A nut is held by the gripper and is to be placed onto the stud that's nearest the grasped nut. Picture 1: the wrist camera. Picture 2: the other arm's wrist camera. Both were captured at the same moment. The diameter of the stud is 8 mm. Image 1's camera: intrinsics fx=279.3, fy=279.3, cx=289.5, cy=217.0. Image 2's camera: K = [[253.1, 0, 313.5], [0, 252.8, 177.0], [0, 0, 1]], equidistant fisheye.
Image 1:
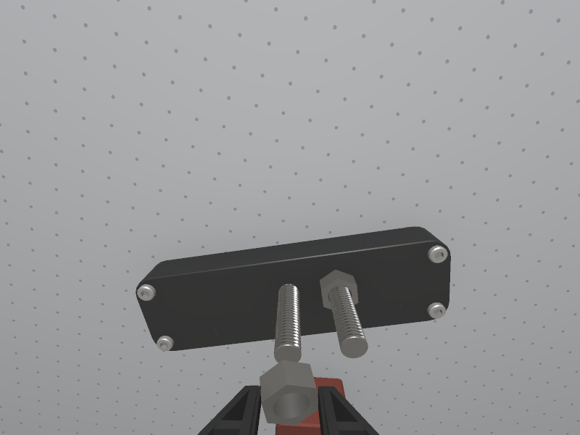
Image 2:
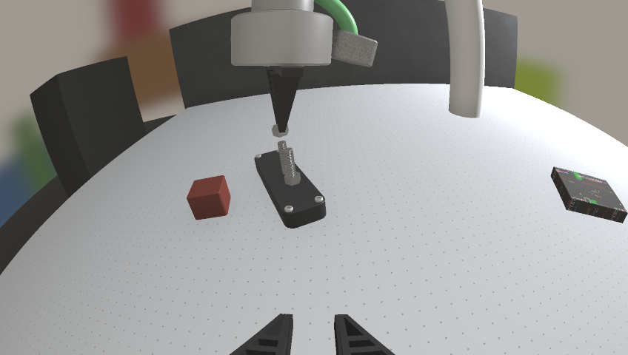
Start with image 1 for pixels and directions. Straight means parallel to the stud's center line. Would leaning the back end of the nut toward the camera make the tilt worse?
No
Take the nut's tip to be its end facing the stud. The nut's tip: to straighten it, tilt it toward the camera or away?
Away, by 3°.
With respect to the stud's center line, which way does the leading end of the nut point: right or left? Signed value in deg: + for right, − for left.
-10
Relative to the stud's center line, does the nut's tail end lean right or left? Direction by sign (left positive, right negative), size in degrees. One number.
-10
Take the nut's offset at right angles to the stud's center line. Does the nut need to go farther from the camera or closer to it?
Farther from the camera, by 1 mm.
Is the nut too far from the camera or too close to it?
Too close to the camera, by 1 mm.
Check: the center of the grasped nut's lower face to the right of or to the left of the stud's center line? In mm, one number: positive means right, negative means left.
0
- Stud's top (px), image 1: (287, 355)
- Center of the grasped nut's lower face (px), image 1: (286, 379)
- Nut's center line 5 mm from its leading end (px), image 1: (290, 398)
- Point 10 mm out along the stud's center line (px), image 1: (286, 387)
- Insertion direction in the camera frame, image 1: [0.01, -0.32, 0.95]
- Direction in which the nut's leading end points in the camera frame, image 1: [-0.17, -0.37, 0.91]
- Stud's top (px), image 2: (281, 142)
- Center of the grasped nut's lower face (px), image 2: (281, 133)
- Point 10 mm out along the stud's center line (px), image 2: (279, 131)
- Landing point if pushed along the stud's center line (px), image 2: (282, 142)
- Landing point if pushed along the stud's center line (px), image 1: (287, 353)
